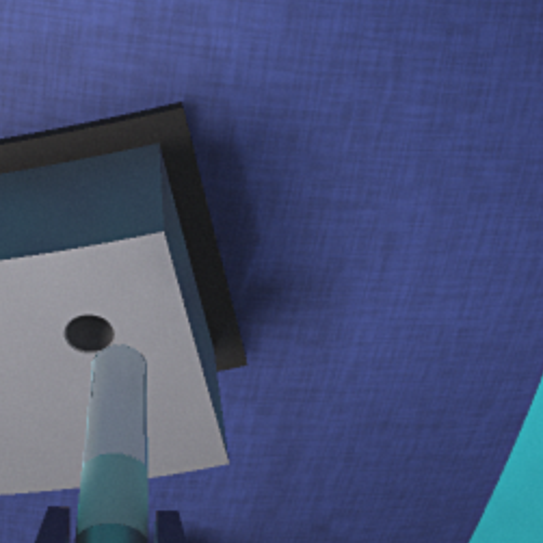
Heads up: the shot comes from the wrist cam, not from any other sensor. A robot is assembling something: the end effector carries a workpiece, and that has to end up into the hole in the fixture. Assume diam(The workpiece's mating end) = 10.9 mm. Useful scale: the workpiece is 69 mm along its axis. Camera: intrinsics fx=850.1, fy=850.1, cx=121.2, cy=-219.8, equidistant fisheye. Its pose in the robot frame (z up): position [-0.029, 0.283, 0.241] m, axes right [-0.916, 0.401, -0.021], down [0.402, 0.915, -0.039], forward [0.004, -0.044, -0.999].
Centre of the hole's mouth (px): (89, 334)
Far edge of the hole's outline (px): (88, 352)
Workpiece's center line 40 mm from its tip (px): (113, 498)
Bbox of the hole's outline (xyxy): [65, 315, 113, 352]
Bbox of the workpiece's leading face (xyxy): [95, 344, 144, 381]
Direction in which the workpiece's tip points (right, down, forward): [0.02, 0.04, 1.00]
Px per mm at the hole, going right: 4.2
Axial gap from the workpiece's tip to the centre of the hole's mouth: 34.1 mm
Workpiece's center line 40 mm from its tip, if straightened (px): (113, 498)
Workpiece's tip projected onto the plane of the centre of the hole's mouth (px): (123, 280)

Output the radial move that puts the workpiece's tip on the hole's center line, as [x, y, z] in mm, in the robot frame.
[14.0, 12.0, 0.0]

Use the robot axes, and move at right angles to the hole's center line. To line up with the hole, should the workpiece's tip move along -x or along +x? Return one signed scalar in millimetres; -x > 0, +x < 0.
-14.0

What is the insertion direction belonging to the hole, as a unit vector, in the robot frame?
[0.00, 0.00, -1.00]

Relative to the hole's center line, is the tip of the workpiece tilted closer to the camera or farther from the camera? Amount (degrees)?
0.0°

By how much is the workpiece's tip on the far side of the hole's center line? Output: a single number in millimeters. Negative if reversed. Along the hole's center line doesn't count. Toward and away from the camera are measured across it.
-17.1

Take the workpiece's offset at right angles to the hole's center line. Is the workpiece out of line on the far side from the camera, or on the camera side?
On the camera side, 17.1 mm.
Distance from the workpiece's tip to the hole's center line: 18.4 mm
